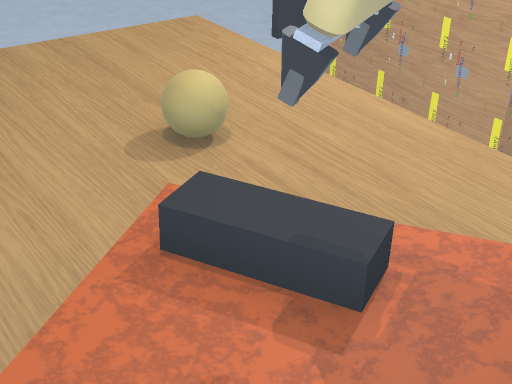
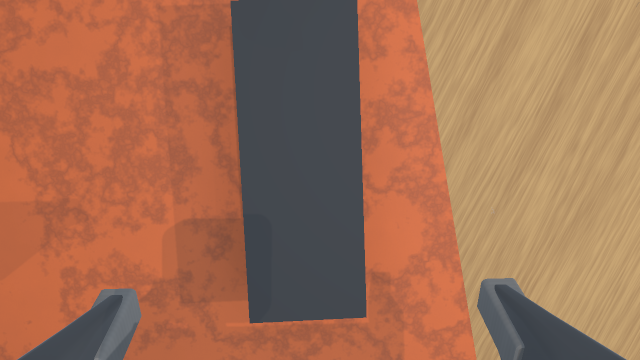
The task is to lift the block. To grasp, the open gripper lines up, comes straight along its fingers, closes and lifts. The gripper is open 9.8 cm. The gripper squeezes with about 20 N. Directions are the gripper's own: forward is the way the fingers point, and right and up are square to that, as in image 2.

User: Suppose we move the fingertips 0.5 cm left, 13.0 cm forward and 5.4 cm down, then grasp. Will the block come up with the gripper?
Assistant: Yes

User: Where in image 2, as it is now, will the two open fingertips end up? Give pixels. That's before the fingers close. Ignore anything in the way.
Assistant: [215, 223] and [383, 219]

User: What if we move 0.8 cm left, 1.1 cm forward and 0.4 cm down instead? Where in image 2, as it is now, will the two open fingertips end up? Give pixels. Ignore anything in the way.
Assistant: [124, 290] and [439, 281]

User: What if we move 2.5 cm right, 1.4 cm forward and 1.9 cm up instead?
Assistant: [228, 219] and [555, 211]

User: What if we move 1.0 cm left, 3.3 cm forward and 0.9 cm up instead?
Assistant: [134, 218] and [422, 211]

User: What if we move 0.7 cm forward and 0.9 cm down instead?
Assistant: [151, 308] and [466, 299]

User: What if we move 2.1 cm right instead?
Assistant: [211, 301] and [548, 292]

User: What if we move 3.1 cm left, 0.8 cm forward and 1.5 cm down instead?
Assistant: [57, 323] and [368, 314]
